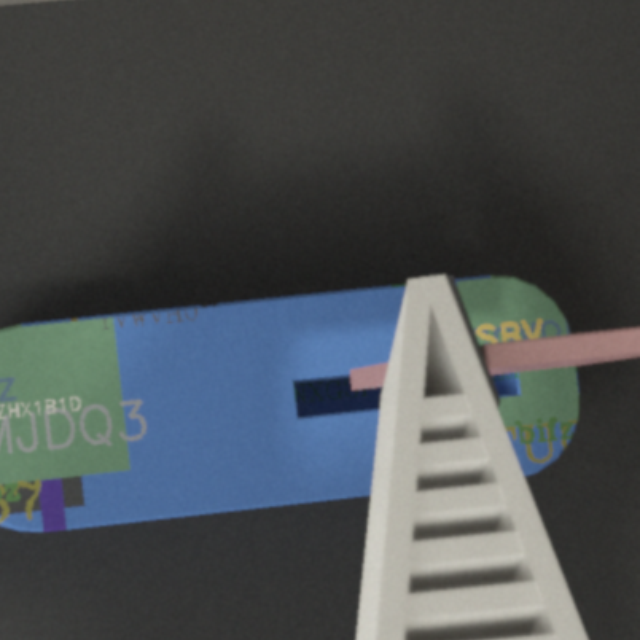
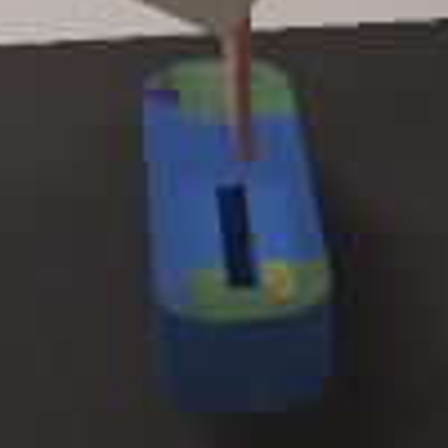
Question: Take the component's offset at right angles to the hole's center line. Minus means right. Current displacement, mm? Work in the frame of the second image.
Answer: -1 mm

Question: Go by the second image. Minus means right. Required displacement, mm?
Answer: 1 mm

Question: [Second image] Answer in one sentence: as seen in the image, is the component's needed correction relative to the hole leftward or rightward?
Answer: Its needed correction is leftward.

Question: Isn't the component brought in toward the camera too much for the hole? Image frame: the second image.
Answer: No
